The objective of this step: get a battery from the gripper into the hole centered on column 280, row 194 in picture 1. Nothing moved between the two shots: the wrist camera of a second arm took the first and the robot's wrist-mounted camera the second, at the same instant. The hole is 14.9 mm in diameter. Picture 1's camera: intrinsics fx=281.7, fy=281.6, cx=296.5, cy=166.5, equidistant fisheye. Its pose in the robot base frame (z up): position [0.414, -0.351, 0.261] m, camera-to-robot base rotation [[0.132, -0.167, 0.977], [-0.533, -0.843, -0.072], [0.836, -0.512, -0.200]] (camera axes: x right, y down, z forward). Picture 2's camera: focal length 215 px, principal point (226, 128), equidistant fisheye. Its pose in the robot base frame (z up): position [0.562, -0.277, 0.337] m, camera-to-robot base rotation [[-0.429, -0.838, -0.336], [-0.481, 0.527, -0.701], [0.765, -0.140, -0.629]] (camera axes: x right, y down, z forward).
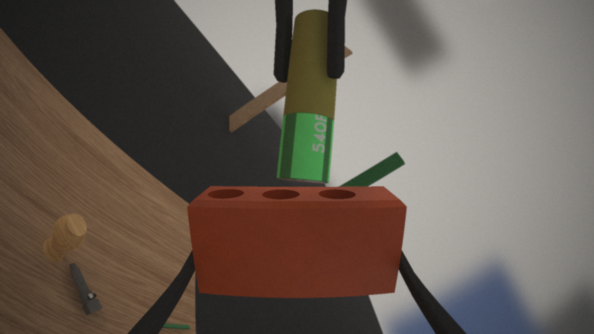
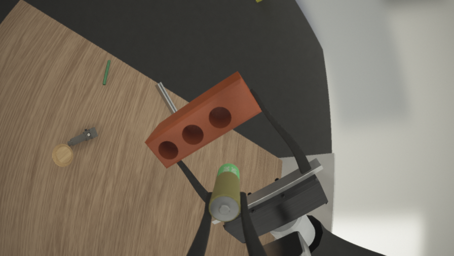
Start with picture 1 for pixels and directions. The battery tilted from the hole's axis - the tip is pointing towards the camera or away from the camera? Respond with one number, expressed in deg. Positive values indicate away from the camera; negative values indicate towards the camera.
-13.8

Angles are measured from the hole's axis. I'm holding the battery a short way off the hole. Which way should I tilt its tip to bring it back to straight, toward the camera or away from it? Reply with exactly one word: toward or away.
away

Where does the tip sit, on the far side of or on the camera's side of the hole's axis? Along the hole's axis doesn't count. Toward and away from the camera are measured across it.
Camera's side

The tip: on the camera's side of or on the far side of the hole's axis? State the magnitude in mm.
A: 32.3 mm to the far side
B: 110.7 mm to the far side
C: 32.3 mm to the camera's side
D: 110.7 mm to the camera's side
C

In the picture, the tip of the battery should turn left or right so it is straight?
right

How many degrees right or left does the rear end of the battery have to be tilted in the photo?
5.9° left.
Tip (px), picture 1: (302, 181)
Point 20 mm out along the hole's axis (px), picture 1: (280, 143)
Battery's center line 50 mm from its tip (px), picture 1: (317, 21)
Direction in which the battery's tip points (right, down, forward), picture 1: [-0.10, 0.99, -0.07]
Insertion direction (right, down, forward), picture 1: [0.00, 0.99, 0.17]
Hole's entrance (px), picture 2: (192, 134)
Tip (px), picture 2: (228, 173)
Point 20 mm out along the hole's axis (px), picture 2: (188, 148)
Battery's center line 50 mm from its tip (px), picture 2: (224, 209)
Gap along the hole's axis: 12.3 mm
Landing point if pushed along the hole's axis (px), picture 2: (228, 163)
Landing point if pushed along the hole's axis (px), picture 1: (302, 223)

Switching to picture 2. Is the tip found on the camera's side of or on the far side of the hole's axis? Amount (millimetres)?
Far side, 18.8 mm

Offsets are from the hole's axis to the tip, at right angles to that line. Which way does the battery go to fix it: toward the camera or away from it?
Toward the camera, 18.8 mm.

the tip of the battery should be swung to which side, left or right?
left

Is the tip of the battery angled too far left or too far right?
Too far right
